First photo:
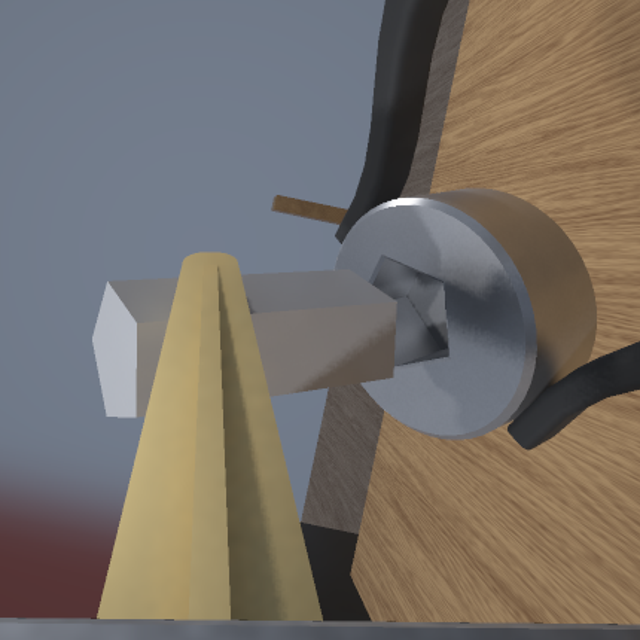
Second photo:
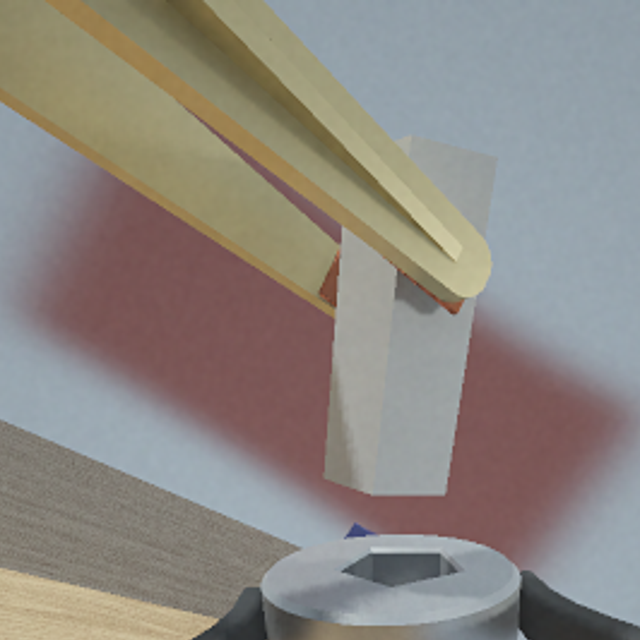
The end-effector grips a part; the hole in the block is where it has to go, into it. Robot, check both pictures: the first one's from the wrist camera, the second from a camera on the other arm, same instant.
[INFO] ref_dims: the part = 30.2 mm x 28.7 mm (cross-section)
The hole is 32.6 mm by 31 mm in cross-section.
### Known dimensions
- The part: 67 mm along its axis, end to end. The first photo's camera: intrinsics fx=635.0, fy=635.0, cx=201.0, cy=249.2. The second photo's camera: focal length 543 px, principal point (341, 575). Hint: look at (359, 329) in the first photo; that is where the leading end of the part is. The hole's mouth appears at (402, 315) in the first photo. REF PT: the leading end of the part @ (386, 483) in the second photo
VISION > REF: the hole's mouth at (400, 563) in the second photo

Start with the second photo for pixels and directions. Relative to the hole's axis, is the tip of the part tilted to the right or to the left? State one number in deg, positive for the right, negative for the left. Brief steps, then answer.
Tip at (386, 483)
50 mm back along its center line: (413, 257)
If it were straight, that would be at (379, 257)
The difference has a component of 34.0 px to the right
At about 4.6 px/mm, that's 34.0 / 4.6 = 7.4 mm
Its tail end leans asin(7.4 / 50) = 9° that way, so its tip points to the left
Answer: -9
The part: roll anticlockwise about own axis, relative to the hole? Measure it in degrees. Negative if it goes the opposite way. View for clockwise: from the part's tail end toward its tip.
-4
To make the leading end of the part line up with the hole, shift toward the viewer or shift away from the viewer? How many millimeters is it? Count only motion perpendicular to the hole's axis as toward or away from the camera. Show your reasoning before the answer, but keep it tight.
The second photo: tip at (386, 483), hole at (400, 563)
The first photo: tip at (359, 329), hole at (402, 315)
Let g be the gap along the axis, d the offset away from the second photo's camera, and s the offset to the right in the second photo
s ≈ -2.8 mm
In the second photo it looks 20.3 mm out along the axis: 0.95 g + 0.32 d = 20.3
In the first photo it looks 11.3 mm out along the axis: 0.68 g + 0.67 d + 0.31 s = 11.3
Solving: g = 23.2 mm, d = -5.4 mm
Answer: away, 5.4 mm
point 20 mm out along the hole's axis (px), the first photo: (352, 330)
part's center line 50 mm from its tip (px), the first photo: (185, 347)
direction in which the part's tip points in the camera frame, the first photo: [0.89, -0.02, 0.45]
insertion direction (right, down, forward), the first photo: [0.84, -0.15, 0.52]
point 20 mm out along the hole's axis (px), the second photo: (398, 491)
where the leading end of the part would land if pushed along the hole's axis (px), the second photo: (389, 570)
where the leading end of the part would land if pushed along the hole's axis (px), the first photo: (418, 311)
